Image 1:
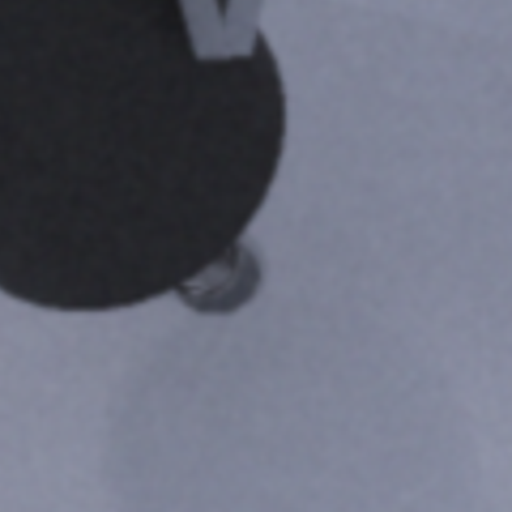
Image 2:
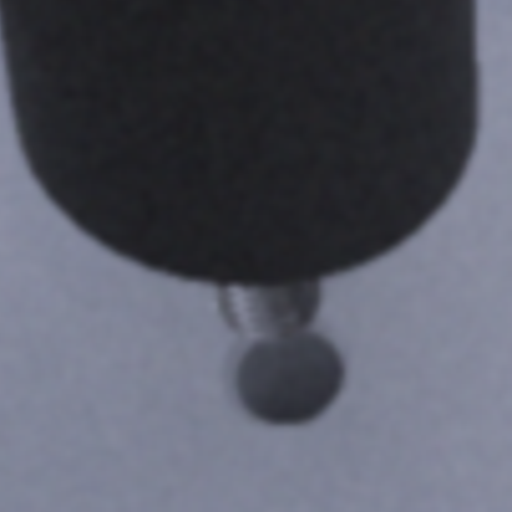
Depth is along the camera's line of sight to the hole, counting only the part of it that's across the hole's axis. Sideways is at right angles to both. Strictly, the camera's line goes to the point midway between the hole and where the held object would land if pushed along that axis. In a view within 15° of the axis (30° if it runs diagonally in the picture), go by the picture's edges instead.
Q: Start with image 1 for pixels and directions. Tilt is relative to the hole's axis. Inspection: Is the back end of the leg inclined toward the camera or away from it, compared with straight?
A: The back end is inclined 3° toward the camera.
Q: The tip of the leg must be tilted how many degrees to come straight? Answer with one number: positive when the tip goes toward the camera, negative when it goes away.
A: +3°
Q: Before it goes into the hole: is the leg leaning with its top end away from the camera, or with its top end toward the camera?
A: toward
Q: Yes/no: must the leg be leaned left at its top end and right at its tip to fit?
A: no
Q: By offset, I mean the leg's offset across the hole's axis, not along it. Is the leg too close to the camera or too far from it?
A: Too close
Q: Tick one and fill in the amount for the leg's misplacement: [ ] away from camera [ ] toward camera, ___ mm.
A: Toward camera, 2.7 mm
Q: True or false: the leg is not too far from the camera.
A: True
